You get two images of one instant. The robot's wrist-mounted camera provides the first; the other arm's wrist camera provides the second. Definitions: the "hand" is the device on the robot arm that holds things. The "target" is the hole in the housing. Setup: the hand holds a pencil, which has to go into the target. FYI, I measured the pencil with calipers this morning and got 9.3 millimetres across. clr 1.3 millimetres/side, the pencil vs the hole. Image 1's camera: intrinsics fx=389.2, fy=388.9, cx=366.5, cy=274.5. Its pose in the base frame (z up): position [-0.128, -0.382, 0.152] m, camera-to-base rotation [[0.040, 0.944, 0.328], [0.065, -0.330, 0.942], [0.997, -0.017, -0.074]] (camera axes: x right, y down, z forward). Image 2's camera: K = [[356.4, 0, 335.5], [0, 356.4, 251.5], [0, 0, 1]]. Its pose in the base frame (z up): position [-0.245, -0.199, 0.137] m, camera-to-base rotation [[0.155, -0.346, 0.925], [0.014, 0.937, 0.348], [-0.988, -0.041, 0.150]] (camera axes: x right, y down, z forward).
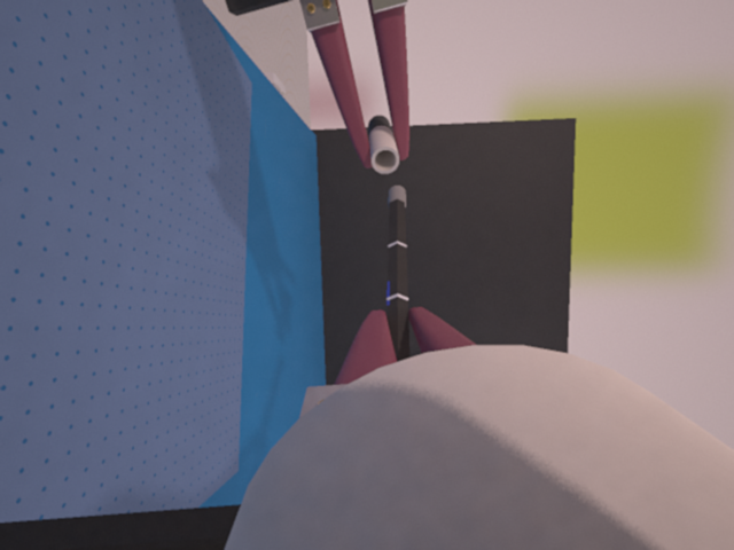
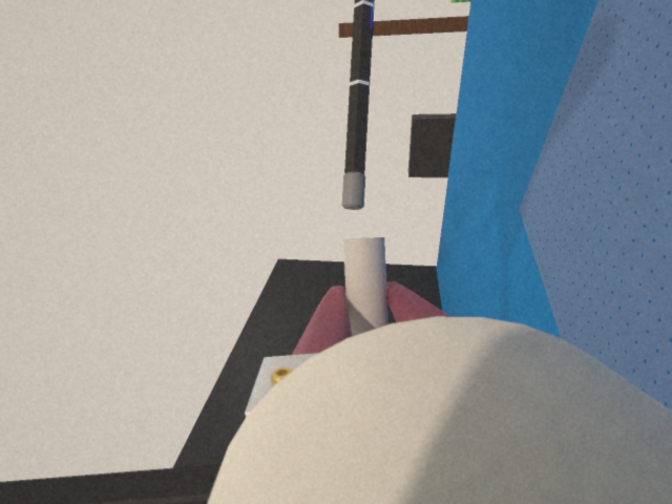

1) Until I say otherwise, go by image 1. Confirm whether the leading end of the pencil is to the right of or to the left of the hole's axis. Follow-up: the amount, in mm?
3 mm right
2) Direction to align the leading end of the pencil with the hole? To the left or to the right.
Left
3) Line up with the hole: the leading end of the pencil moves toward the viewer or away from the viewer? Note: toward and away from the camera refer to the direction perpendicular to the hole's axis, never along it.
Toward
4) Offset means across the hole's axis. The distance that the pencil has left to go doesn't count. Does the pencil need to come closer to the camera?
Yes.
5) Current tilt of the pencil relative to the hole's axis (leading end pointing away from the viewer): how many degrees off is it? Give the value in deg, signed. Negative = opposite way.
-4
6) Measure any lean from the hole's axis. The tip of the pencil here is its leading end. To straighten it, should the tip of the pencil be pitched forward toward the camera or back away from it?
The tip should be pitched back away from the camera.
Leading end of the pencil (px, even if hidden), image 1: (397, 192)
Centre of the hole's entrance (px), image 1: (385, 160)
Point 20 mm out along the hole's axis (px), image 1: (388, 174)
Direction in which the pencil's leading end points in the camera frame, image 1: [0.05, -0.67, 0.74]
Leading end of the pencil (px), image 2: (352, 208)
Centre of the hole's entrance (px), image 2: (364, 238)
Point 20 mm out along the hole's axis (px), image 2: (361, 184)
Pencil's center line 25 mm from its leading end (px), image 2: (356, 149)
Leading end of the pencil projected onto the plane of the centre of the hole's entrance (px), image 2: (354, 238)
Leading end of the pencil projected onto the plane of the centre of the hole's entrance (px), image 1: (395, 182)
